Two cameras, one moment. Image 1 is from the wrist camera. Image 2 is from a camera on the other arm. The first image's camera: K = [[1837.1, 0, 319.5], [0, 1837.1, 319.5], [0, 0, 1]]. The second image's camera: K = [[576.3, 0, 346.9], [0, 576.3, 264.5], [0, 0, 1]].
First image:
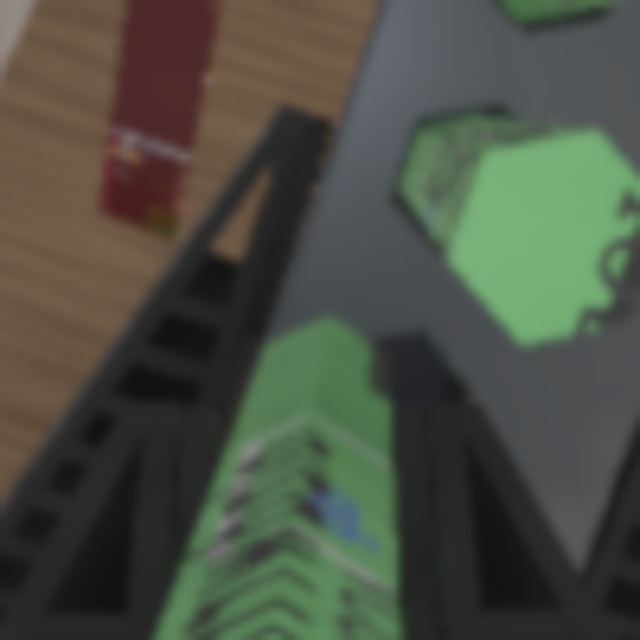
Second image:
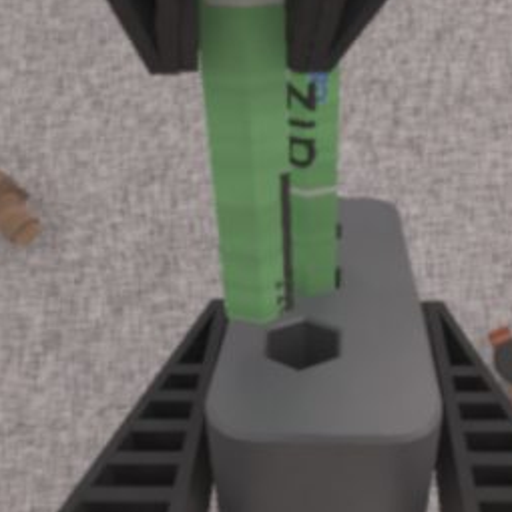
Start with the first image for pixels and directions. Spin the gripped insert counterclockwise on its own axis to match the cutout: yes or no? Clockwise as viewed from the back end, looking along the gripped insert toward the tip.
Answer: no
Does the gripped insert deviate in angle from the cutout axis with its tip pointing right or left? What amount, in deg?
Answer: 1.0 degrees right
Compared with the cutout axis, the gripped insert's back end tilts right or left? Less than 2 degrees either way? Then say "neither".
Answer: neither
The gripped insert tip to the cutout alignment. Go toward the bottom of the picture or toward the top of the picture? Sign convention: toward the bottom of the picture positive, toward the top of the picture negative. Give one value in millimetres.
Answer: 3.2
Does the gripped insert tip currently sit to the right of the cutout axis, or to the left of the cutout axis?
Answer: left
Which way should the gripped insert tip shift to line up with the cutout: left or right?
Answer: right
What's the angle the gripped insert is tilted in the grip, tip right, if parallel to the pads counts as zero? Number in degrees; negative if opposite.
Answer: 2.2
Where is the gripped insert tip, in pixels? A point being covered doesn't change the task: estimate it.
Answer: [324, 383]
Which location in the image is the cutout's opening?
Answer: [395, 405]
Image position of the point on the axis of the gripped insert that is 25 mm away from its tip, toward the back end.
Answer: [315, 440]
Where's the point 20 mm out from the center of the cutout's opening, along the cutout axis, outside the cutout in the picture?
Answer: [402, 445]
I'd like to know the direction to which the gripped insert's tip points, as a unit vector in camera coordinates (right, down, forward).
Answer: [0.03, -0.14, 0.99]
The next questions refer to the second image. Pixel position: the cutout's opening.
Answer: [302, 341]
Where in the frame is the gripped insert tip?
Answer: [258, 302]
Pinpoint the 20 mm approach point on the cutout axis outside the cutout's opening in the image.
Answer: [301, 237]
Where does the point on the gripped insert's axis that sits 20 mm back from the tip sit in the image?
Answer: [250, 191]
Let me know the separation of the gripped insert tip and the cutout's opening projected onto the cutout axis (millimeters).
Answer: 7.2
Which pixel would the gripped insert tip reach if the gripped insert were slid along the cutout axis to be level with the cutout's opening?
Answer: [260, 337]
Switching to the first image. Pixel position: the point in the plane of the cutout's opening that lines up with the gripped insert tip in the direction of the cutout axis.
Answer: [325, 372]
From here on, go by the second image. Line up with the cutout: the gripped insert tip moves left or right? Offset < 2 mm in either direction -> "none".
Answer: right
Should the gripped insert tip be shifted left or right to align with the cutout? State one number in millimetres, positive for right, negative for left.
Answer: 7.2
